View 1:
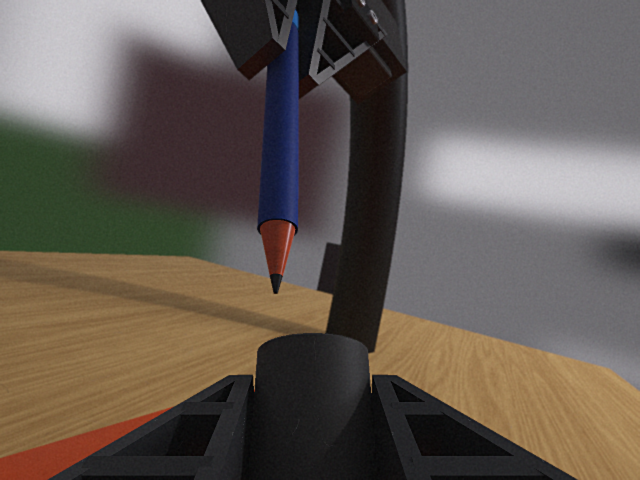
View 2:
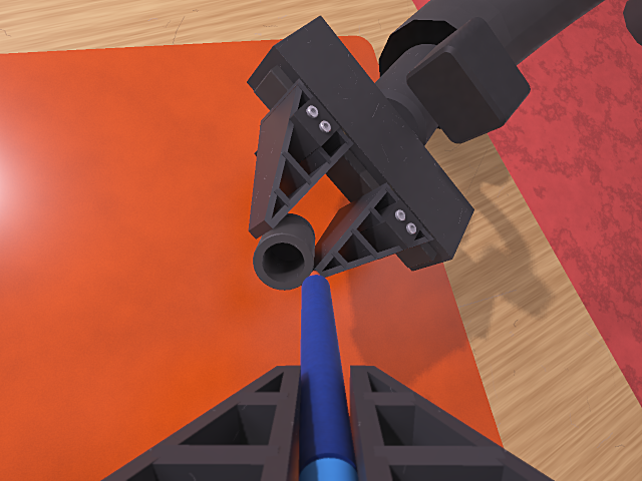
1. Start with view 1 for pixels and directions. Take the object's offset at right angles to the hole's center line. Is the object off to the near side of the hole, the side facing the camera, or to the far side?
near
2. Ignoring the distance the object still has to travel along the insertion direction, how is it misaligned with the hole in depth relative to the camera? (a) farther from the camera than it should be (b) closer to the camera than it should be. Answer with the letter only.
b
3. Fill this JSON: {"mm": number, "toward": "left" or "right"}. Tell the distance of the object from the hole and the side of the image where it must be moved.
{"mm": 7.9, "toward": "right"}
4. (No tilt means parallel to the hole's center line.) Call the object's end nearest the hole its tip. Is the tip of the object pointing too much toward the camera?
No
